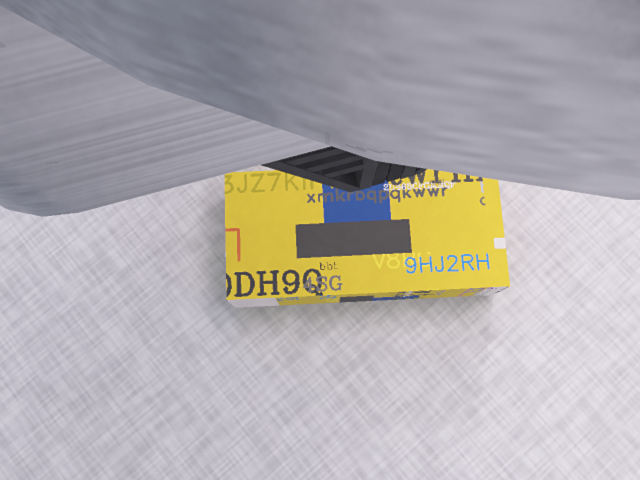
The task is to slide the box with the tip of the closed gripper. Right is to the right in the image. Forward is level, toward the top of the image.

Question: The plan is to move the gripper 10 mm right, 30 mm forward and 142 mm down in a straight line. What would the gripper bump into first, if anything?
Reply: The box
